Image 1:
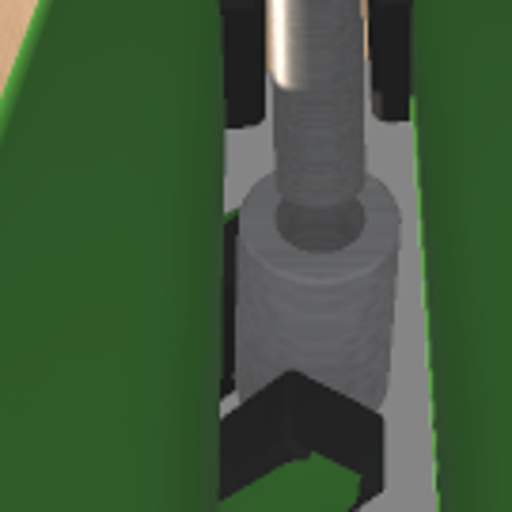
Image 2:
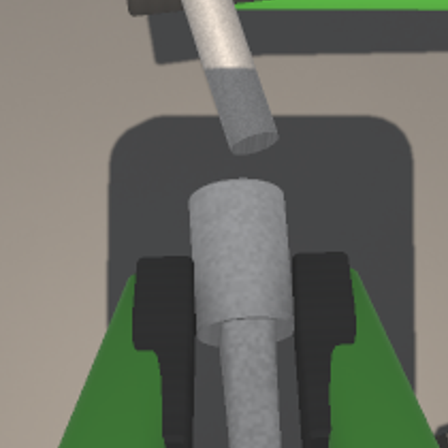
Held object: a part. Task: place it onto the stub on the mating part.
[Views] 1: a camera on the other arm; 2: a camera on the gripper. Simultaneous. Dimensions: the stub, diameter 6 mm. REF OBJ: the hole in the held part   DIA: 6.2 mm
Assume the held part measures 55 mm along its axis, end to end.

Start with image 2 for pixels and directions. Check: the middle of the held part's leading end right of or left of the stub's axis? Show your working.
Leading end at [236, 196], stub at [254, 143]
Gap along the axis ≈ 5.8 mm
Pushed straight on, it lands at [221, 152]
Its miss has a component of 34.1 px left
Scale that way ≈ 8.45 px/mm
Offset = 34.1 / 8.45 = 4.0 mm
Answer: Left

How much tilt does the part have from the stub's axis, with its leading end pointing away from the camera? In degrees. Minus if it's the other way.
5

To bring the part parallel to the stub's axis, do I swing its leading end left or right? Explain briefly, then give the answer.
Leading end at [236, 196]
20 mm back along its center line: [248, 361]
If it were straight, that would be at [288, 356]
The difference has a component of 38.9 px left
At about 8.91 px/mm, that's 38.9 / 8.91 = 4.4 mm
Its back end leans asin(4.4 / 20) = 13° that way, so its leading end points right
Answer: Left

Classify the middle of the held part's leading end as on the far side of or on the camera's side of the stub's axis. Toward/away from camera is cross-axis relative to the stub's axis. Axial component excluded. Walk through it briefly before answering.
Image 2: leading end at [236, 196], stub at [254, 143]
Image 1: leading end at [320, 217], stub at [320, 180]
Let g be the gap along the axis, d the offset away from image 2's camera, and s the offset to the right in image 2
s ≈ -4.0 mm
In image 2 it looks 5.2 mm out along the axis: 0.94 g + 0.34 d = 5.2
In image 1 it looks -0.1 mm across the axis (right is positive): 0.99 d - 0.15 s = -0.1
Solving: g = 5.8 mm, d = -0.7 mm
Answer: Camera's side
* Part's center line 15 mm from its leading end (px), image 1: [312, 361]
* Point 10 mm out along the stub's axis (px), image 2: [280, 220]
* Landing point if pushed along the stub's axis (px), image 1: [318, 145]

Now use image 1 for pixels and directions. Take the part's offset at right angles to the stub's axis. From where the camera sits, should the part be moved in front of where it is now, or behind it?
in front

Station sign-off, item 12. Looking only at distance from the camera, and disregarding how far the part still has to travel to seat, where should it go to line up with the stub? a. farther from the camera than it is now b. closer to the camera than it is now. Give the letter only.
b
